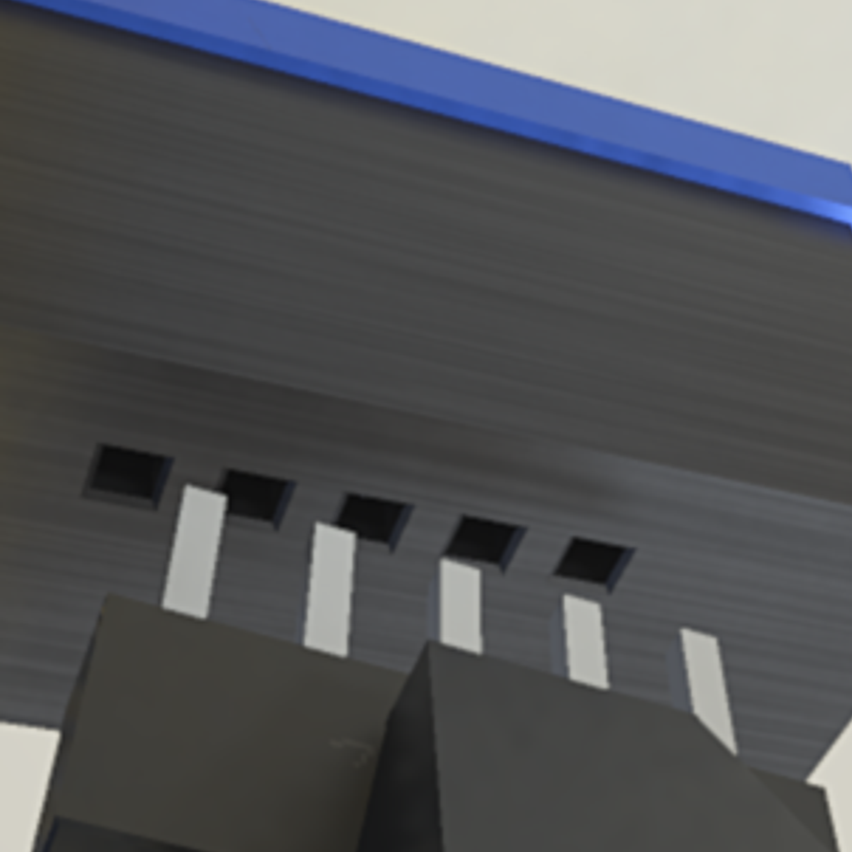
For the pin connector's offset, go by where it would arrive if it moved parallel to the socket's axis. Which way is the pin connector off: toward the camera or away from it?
Toward the camera, 3.2 mm.
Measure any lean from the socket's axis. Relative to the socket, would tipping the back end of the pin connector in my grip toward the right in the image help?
Yes
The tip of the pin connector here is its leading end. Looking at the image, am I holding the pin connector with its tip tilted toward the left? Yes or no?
No
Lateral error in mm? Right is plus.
5.0 mm
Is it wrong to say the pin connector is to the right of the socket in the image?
No
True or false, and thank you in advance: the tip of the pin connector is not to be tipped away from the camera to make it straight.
True
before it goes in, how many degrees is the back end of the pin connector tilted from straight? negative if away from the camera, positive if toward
+5°
